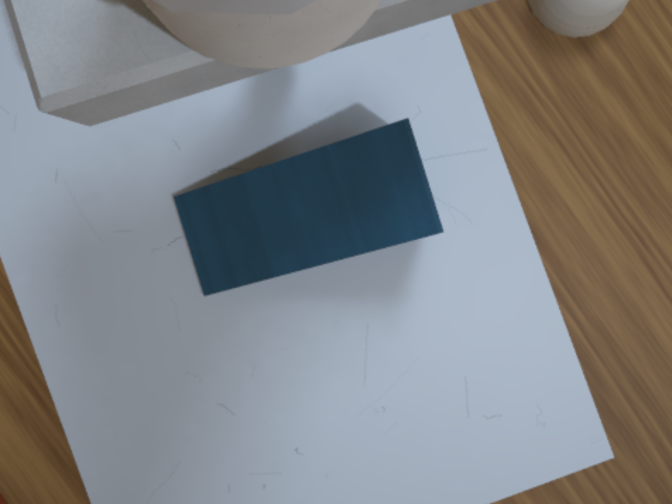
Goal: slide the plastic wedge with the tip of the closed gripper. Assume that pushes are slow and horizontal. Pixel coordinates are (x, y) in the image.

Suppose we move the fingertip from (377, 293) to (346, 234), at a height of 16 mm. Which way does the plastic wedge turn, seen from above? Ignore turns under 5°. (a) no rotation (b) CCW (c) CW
a

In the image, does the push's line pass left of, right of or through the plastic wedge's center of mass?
Through it

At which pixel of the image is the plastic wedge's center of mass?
(331, 202)

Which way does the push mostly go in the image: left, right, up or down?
up
